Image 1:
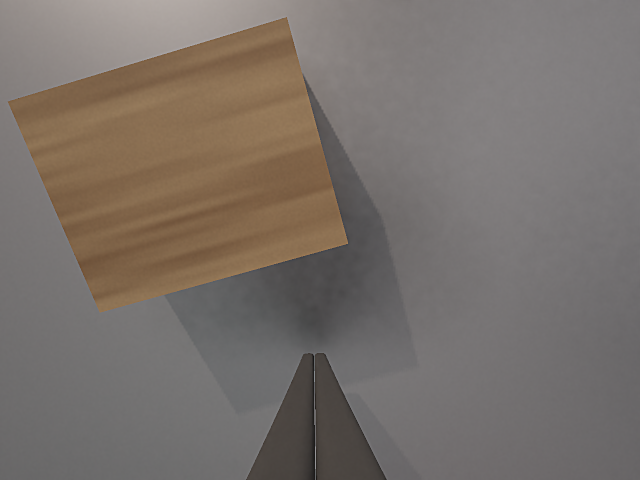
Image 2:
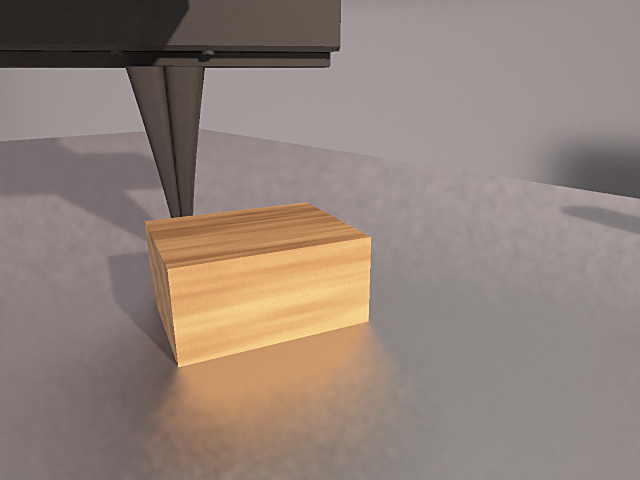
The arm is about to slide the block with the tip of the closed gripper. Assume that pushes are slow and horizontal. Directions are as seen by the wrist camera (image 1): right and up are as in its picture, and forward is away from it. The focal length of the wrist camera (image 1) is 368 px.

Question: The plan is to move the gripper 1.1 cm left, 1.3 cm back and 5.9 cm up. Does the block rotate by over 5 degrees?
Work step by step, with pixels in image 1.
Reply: The push goes from [314, 370] to [274, 177].
In image 1, it goes mostly up.
The center of mass is at [205, 173].
The push's line passes right of the center of mass.
Pushing up, right of the center of mass, turns it counterclockwise.
Answer: Yes.
